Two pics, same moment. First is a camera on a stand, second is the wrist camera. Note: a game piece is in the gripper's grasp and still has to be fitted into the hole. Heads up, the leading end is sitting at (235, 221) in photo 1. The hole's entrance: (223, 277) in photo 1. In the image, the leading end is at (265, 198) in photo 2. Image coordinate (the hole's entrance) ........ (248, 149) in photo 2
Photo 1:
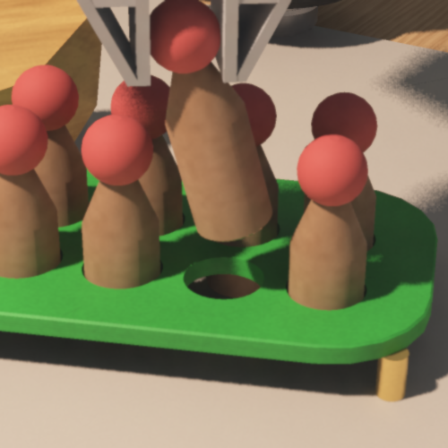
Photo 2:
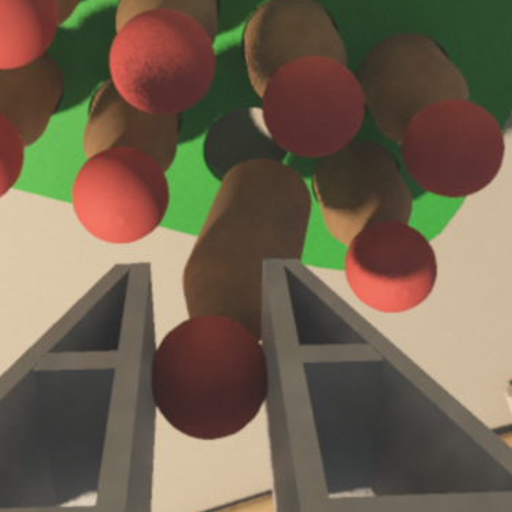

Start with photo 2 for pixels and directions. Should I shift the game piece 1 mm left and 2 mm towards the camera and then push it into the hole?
Not yet. Tilt the game piece's rear end 14° right, pivoting on its leading end. Then make that move, and slide it straight in.
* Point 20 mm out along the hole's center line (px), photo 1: (224, 174)
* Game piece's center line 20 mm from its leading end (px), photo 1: (205, 117)
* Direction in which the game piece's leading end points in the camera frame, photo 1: [0.18, 0.82, 0.54]
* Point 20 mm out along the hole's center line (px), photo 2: (258, 220)
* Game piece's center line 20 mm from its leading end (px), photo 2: (237, 286)
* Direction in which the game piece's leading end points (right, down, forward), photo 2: [0.22, -0.44, 0.87]
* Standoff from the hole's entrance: 12 mm
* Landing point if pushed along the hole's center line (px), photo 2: (258, 158)
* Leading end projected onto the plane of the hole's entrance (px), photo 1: (234, 281)

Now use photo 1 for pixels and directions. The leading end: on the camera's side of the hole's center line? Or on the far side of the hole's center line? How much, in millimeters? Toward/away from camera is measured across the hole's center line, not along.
1 mm to the camera's side

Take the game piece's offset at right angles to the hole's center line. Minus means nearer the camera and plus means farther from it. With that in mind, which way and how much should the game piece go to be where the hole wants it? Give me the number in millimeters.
+1 mm
